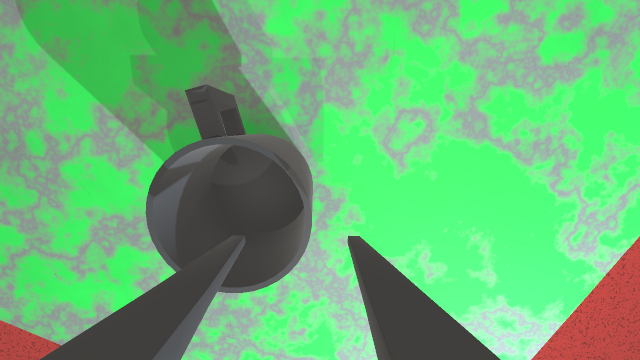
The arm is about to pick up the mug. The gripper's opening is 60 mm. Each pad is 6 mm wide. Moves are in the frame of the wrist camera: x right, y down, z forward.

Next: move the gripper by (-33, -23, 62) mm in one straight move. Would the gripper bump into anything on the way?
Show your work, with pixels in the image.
Path of the gripper's tip: (296, 239) to (264, 193)
Height above the table: 69 mm to 3 mm
After 47 mm, a finger hits the mug at (161, 243).
Answer: Yes
